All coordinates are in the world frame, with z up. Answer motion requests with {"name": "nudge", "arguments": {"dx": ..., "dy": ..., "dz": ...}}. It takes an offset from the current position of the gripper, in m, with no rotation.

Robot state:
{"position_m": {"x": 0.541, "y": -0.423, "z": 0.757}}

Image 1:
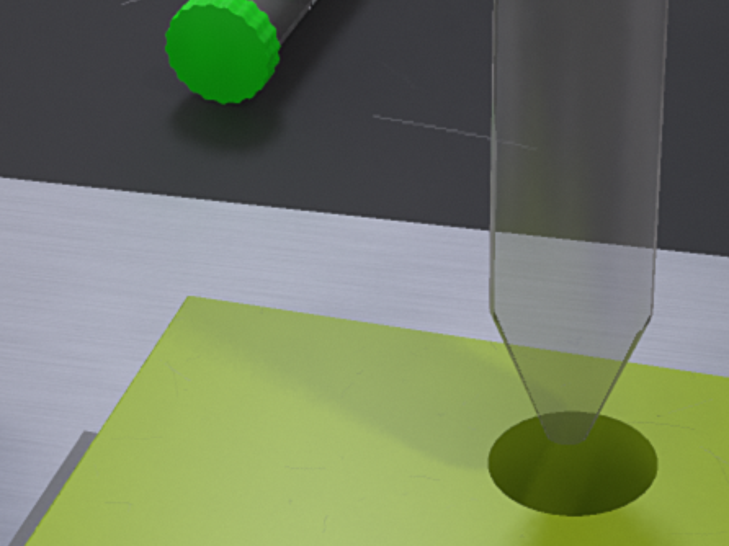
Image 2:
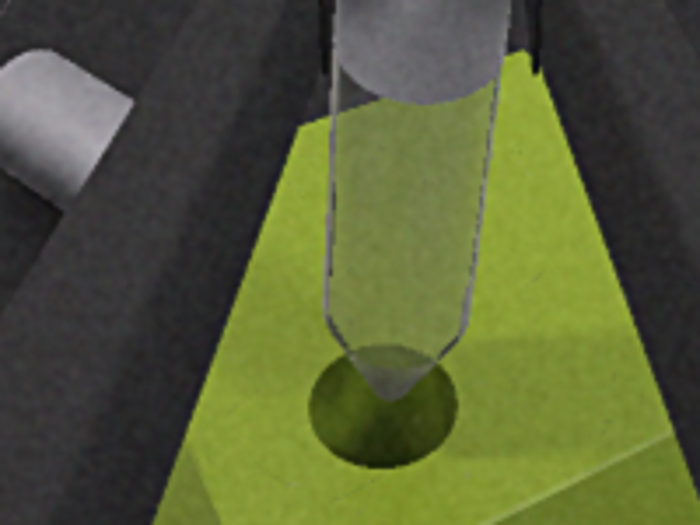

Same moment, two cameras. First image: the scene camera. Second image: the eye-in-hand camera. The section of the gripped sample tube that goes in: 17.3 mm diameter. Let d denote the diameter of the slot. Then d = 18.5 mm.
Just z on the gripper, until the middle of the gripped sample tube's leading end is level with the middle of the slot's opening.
{"name": "nudge", "arguments": {"dx": 0.000, "dy": 0.000, "dz": -0.003}}
